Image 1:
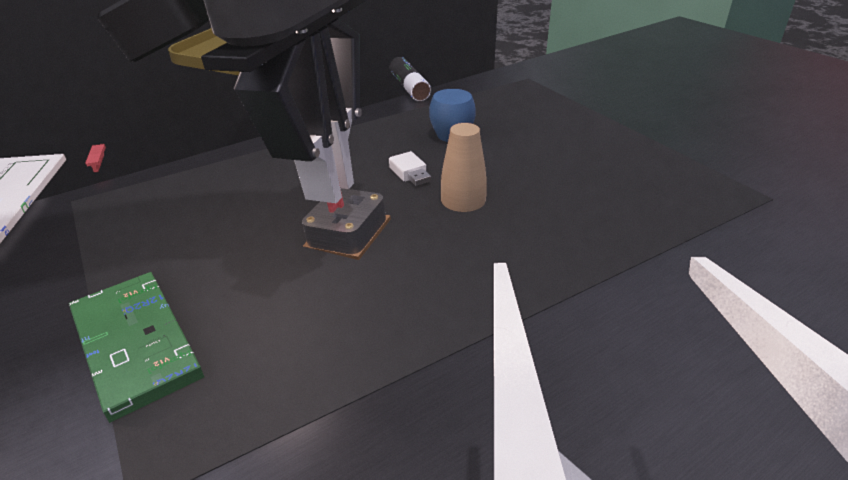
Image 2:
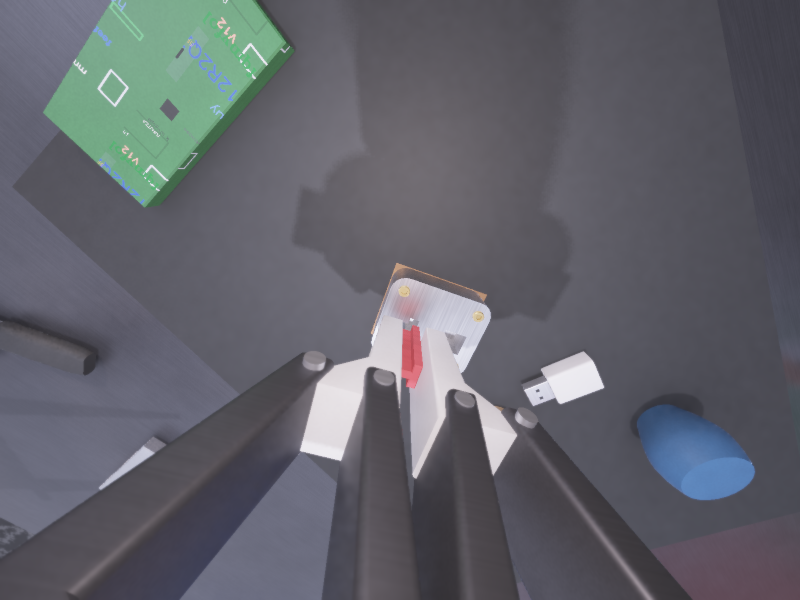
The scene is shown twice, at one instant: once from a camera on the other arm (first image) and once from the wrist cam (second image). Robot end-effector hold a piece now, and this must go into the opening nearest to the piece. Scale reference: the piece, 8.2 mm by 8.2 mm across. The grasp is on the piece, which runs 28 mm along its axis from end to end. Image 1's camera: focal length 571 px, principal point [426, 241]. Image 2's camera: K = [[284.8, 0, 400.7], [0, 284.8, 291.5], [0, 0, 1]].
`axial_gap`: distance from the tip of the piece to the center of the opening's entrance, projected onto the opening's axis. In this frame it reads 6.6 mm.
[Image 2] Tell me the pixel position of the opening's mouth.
[404, 327]
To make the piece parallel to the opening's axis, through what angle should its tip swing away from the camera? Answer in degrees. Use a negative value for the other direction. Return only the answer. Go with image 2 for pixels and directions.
-1
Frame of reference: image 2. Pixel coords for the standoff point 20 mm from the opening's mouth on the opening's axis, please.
[404, 353]
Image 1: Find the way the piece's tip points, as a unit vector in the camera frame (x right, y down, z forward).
[0.10, 0.81, 0.58]
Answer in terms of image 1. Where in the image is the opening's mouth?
[338, 218]
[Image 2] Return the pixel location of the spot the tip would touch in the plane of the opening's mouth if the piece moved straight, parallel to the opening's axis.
[406, 325]
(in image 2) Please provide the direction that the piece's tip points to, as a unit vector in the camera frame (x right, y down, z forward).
[0.02, -0.32, 0.95]
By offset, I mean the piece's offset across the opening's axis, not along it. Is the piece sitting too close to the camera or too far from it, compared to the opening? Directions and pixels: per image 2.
Too close
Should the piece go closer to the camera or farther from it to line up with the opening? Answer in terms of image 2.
Farther
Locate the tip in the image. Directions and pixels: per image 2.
[406, 332]
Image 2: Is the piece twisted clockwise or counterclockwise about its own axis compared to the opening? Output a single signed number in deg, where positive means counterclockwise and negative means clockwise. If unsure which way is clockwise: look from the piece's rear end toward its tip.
2
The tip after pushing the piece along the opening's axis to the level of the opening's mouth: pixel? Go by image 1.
[336, 218]
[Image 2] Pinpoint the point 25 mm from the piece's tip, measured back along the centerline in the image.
[405, 369]
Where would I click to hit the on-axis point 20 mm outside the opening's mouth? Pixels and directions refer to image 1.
[331, 189]
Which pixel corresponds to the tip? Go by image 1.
[334, 208]
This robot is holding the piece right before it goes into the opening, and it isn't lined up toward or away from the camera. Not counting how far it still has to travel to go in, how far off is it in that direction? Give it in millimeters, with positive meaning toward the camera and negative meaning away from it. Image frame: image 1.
-1 mm
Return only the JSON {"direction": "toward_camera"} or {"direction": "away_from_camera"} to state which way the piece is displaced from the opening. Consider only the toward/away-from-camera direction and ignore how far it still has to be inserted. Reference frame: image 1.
{"direction": "away_from_camera"}
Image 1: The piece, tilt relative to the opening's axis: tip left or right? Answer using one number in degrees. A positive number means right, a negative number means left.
1
